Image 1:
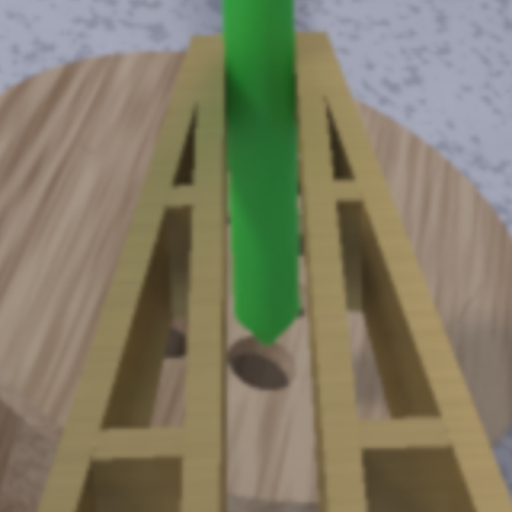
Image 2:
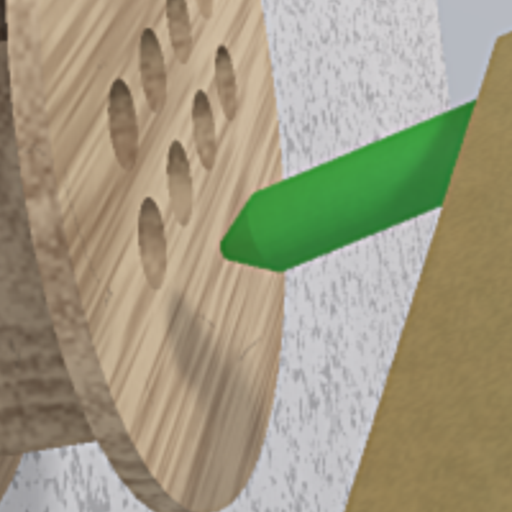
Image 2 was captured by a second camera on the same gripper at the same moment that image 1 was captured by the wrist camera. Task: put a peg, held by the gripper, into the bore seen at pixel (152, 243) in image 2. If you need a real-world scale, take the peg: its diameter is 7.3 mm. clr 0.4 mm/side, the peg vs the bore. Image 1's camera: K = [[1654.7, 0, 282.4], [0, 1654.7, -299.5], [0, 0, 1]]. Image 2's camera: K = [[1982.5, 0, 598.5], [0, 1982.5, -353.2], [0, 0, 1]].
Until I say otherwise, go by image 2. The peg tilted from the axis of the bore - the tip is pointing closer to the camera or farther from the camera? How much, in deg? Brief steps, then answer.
If it were straight, the peg would be seen about 75° from end-on
It's seen about 66° from end-on
Its back end leans 75 - 66 = 9° closer to the camera, so its tip points farther from the camera
So: Farther, 9 degrees

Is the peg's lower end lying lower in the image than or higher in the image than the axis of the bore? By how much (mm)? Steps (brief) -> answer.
Tip at (224, 250), bore at (152, 243)
Gap along the axis ≈ 7.7 mm
Pushed straight in, it lands at (139, 264)
Its miss has a component of 18.9 px down in the image
Scale that way ≈ 11.64 px/mm
Offset = 18.9 / 11.64 = 1.6 mm
So: Lower, 1.6 mm

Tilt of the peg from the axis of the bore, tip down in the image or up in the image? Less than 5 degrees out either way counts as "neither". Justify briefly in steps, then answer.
Tip at (224, 250)
20 mm back along its center line: (427, 165)
If it were straight, that would be at (448, 213)
The difference has a component of 49.9 px up in the image
At about 11.9 px/mm, that's 49.9 / 11.9 = 4.2 mm
Its back end leans asin(4.2 / 20) = 12° that way, so its tip points down in the image
So: Down

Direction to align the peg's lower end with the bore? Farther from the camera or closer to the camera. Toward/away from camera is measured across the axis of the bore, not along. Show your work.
Image 2: tip at (224, 250), bore at (152, 243)
Image 1: tip at (267, 339), bore at (261, 363)
Let g be the gap along the axis, d the offset away from image 2's camera, and s the offset downward in image 2
s ≈ 1.6 mm
In image 2 it looks 6.1 mm out along the axis: 0.96 g + 0.29 d = 6.1
In image 1 it looks 2.5 mm out along the axis: 0.74 g + 0.62 d - 0.27 s = 2.5
Solving: g = 7.7 mm, d = -4.5 mm
So: Farther
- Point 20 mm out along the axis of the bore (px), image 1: (305, 226)
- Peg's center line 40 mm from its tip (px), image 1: (259, 32)
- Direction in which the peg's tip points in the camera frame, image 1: [0.02, 0.92, 0.39]
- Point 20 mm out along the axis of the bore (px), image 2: (369, 207)
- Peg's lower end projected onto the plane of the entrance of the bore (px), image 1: (250, 391)

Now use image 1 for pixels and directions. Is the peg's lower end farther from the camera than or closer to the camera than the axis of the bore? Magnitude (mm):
Closer, 4.6 mm

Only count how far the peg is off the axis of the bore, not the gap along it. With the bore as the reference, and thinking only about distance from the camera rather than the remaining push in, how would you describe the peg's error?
Closer to the camera than the target

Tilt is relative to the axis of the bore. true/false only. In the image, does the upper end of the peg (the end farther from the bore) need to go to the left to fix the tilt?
false
